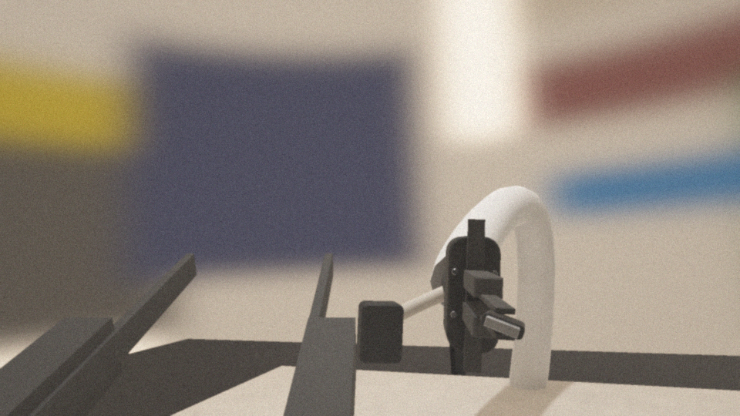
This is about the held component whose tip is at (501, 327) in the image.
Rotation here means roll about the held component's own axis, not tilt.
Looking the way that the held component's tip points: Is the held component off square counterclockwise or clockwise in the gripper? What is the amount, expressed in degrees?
16° counterclockwise
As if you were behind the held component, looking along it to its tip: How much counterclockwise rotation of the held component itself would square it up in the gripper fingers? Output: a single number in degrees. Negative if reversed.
-16
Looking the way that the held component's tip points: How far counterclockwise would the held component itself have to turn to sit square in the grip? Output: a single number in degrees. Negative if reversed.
-16
